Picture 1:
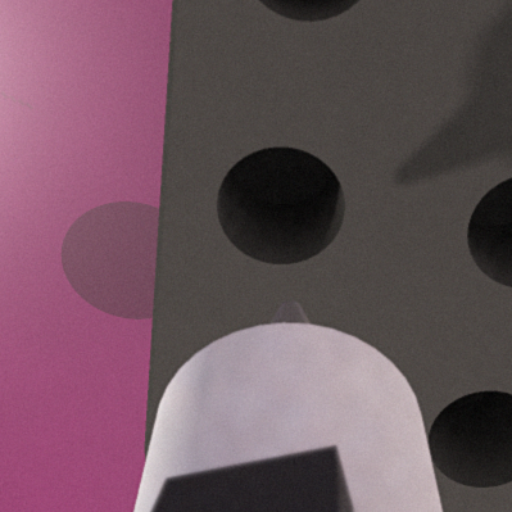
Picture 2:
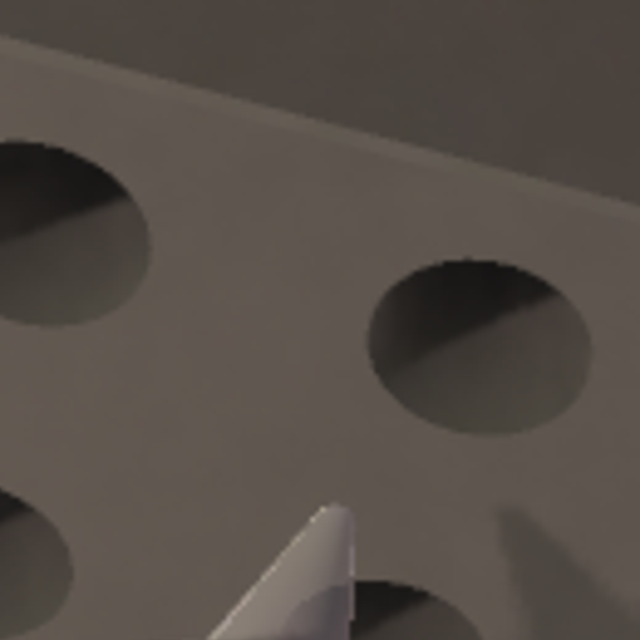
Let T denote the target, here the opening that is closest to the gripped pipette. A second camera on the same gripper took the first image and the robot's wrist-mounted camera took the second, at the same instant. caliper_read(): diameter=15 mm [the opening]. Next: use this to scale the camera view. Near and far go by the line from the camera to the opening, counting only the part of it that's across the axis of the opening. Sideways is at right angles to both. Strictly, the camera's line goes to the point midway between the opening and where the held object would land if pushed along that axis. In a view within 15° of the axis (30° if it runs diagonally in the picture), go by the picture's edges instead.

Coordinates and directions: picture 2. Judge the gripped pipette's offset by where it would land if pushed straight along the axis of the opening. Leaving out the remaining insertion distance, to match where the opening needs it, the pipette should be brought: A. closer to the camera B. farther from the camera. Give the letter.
A
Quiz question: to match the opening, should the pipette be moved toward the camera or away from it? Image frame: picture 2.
Toward it
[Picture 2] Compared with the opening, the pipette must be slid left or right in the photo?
Right
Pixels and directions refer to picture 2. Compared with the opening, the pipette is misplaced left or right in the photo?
Left
